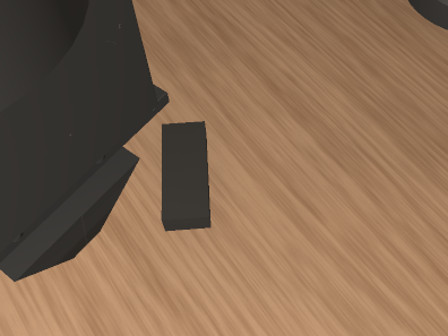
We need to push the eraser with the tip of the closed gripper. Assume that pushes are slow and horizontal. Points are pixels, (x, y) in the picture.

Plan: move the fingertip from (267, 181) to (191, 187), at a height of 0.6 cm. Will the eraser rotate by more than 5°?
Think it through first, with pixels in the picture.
In the picture, it goes mostly left.
The center of mass is at (185, 174).
The push's line passes below the center of mass.
Pushing left, below the center of mass, turns it clockwise.
Answer: Yes
